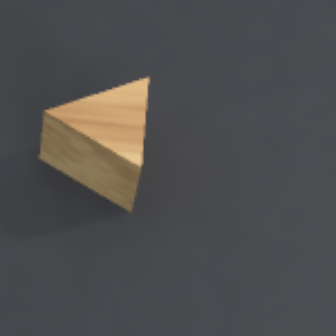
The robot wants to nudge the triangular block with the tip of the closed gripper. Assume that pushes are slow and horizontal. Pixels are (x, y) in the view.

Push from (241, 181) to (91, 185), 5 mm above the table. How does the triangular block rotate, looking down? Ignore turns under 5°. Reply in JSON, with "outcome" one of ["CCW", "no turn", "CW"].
{"outcome": "CW"}
